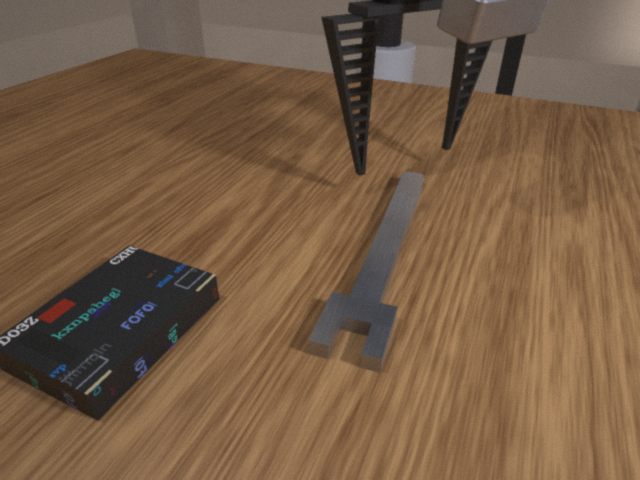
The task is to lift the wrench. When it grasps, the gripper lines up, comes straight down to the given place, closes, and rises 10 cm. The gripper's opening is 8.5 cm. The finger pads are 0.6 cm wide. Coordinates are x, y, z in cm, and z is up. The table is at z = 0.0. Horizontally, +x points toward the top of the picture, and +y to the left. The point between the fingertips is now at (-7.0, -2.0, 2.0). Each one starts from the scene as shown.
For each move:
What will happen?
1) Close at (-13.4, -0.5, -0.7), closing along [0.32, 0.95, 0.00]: A finger hits the table on the way in.
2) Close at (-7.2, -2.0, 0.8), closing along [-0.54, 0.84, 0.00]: It slips out as the fingers close.
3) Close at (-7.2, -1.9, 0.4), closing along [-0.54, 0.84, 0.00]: A finger catches its edge, and pushes it aside.
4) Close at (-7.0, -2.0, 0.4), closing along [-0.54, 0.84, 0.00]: A finger catches its edge, and pushes it aside.
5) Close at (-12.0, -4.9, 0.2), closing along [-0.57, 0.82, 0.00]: A finger hits the wrench on the way in.
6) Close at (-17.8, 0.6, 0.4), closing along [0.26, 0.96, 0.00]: It's held firmly, and lifts cleanly.
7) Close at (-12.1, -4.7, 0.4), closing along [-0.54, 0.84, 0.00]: A finger hits the wrench on the way in.
